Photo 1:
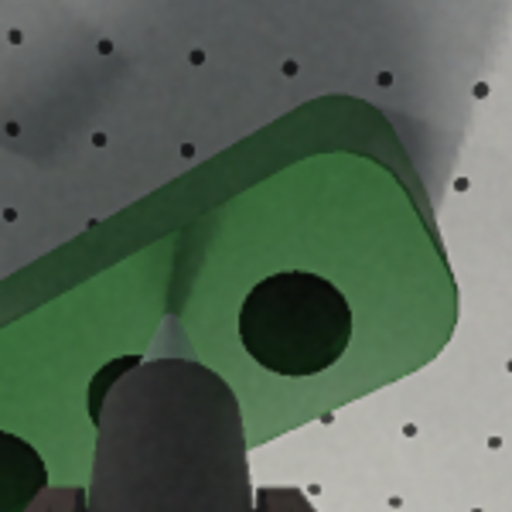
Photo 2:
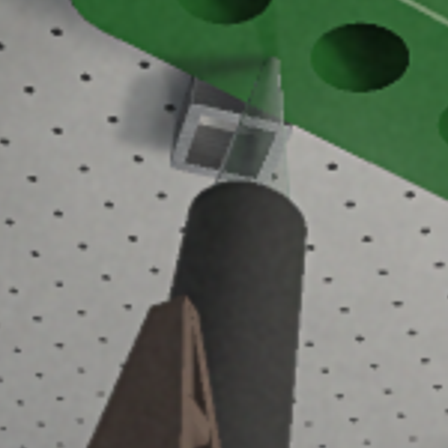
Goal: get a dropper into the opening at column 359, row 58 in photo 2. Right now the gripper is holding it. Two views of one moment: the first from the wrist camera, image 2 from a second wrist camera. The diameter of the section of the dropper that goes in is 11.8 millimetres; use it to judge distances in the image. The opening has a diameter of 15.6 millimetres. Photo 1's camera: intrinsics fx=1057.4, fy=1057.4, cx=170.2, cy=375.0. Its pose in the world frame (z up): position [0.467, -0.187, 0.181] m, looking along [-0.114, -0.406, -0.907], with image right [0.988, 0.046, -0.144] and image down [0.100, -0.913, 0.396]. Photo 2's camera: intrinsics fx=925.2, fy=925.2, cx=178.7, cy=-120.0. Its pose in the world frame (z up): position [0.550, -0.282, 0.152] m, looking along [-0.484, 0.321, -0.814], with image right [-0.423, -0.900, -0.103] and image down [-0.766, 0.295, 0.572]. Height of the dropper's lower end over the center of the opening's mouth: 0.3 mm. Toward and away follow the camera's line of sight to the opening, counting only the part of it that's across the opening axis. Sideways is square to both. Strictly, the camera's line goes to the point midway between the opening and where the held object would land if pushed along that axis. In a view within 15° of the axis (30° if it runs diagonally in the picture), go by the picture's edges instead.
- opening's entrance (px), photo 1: (138, 404)
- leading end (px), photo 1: (170, 321)
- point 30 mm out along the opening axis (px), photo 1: (95, 510)
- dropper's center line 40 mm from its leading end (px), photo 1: (170, 450)
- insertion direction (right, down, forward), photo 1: [0.14, -0.40, 0.91]
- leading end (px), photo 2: (271, 62)
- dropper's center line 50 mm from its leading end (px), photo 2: (229, 338)
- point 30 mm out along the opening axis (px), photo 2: (372, 223)
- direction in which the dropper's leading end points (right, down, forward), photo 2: [0.18, -0.46, 0.87]
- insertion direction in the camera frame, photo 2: [0.10, -0.57, 0.81]
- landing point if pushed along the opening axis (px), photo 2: (271, 60)
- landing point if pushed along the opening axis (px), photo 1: (171, 320)

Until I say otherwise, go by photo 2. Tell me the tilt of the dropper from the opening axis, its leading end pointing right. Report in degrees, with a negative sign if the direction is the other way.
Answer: 4

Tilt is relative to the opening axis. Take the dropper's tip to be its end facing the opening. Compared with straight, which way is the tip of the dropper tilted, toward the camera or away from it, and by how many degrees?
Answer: Away from the camera, 7°

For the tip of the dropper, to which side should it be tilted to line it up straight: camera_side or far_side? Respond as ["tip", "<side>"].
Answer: ["tip", "camera_side"]

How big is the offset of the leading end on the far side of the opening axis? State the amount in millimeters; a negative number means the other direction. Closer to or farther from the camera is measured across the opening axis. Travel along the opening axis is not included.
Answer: 0.6

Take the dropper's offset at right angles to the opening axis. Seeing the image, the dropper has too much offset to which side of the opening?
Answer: The left
